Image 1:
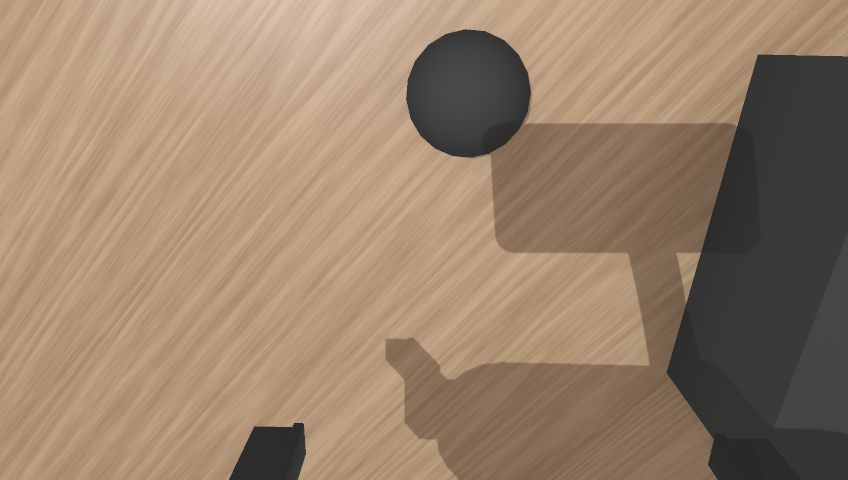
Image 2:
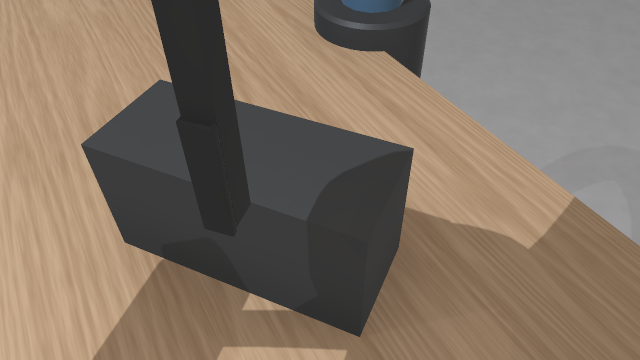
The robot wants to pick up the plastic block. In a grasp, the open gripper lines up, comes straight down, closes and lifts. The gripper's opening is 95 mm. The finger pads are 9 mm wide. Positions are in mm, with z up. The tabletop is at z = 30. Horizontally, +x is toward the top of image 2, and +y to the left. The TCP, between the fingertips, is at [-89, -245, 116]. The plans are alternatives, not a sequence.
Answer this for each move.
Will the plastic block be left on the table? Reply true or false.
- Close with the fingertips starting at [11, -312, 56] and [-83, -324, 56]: true
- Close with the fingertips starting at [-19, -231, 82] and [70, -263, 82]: false
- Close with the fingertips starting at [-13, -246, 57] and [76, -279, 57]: false
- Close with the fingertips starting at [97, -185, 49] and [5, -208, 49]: true
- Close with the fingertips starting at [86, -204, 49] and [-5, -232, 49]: true
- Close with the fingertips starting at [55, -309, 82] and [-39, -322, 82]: true
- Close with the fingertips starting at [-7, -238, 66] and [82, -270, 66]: false
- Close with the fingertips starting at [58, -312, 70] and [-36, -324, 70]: true
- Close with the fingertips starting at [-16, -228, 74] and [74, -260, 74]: false
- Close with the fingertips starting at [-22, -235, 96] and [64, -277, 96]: true
